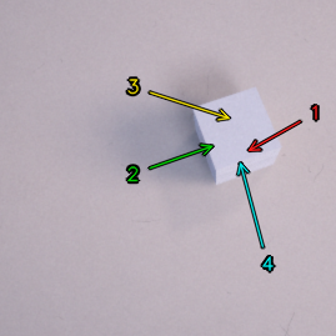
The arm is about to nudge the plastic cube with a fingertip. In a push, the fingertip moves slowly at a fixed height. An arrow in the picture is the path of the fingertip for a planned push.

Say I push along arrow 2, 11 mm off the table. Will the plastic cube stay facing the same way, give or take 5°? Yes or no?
Yes
